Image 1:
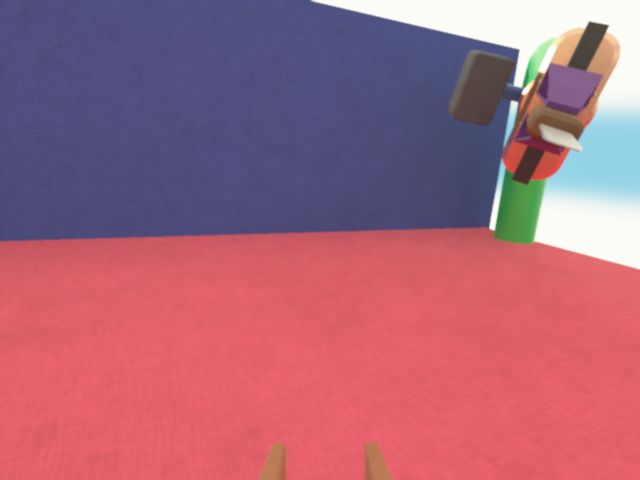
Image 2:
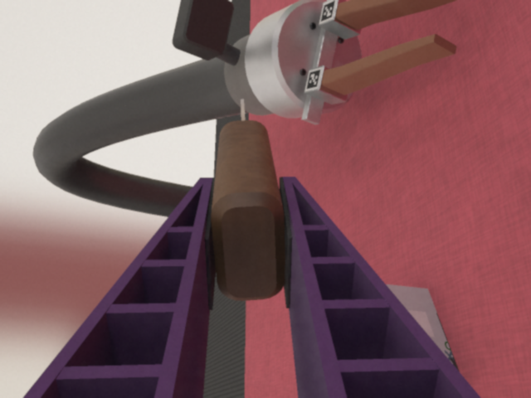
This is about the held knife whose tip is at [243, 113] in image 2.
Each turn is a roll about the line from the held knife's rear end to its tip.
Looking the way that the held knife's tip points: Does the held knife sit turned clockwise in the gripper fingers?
no

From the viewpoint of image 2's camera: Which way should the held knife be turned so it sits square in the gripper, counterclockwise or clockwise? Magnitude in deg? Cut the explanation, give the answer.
clockwise, 2°

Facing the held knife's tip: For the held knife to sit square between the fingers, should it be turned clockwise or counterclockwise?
counterclockwise
